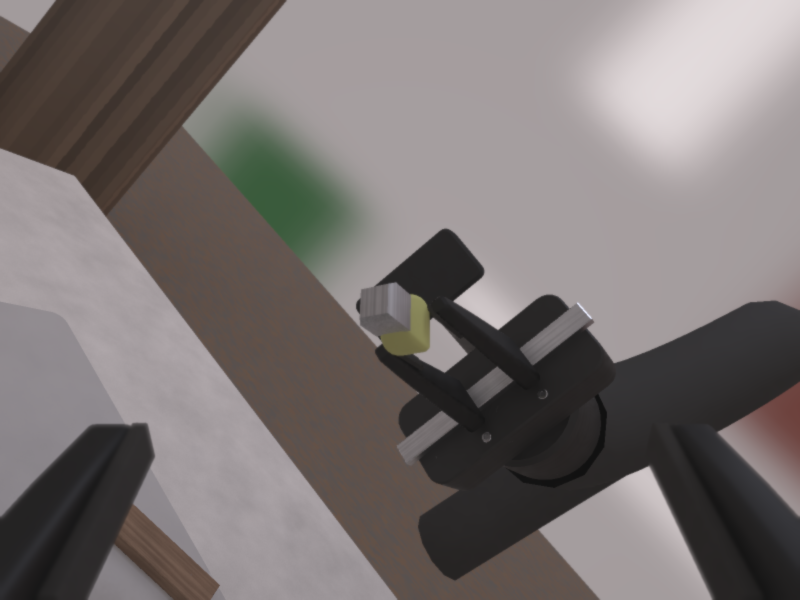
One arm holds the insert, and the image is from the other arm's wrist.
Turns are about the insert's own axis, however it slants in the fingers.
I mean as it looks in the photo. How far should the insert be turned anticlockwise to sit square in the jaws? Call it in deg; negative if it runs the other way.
32
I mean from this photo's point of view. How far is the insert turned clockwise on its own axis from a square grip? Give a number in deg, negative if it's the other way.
32
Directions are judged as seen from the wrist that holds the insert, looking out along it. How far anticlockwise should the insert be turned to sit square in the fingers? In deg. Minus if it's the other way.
-32
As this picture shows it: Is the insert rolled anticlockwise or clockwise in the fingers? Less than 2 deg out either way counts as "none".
clockwise
